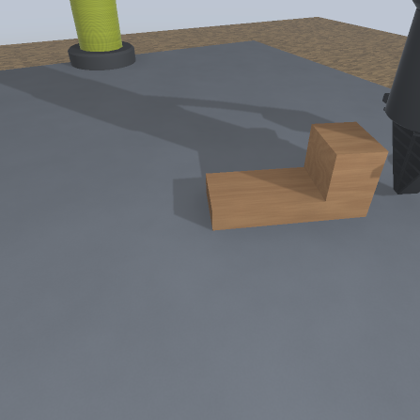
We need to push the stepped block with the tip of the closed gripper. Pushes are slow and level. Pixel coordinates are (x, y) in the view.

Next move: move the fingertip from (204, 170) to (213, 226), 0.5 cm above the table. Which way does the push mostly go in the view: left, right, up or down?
down

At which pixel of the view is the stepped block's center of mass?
(306, 181)

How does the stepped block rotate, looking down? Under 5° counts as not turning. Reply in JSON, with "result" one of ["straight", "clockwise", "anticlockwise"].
{"result": "anticlockwise"}
